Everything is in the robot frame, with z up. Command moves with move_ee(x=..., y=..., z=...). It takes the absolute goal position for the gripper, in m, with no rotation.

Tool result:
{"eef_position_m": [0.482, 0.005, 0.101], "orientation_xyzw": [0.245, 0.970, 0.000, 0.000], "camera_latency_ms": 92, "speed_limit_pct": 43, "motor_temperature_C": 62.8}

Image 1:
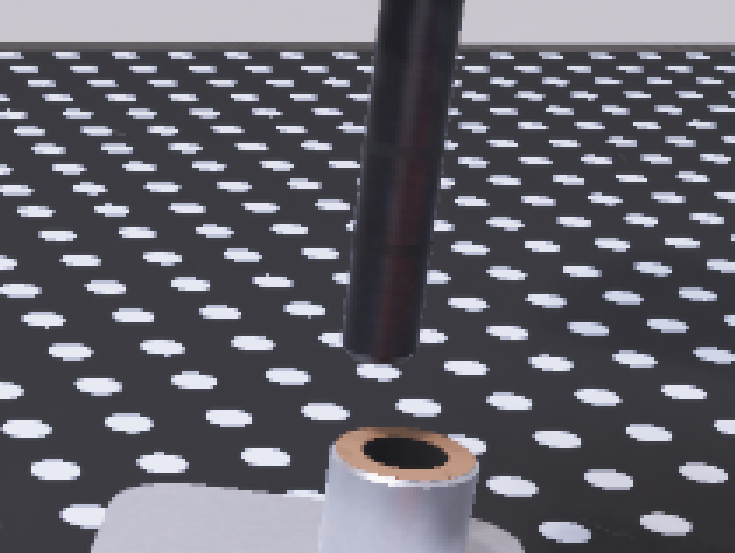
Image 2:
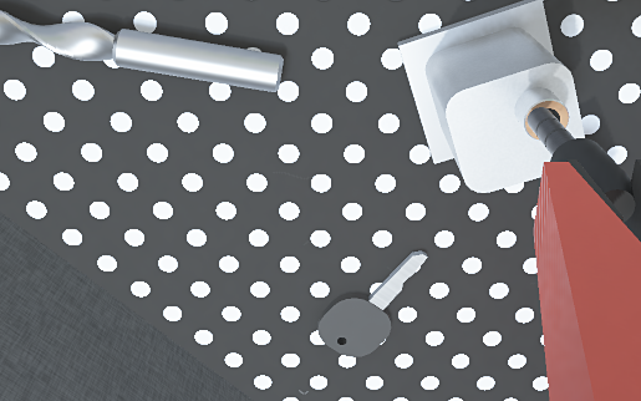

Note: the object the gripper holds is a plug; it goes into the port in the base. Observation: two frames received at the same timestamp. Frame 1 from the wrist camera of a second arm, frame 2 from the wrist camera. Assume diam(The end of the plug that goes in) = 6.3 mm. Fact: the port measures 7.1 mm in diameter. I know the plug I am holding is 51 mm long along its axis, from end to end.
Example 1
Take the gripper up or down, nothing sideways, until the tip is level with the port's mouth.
move_ee(x=0.482, y=0.005, z=0.095)
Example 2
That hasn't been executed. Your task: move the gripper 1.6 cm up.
move_ee(x=0.482, y=0.005, z=0.117)
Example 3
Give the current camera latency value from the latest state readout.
92 ms
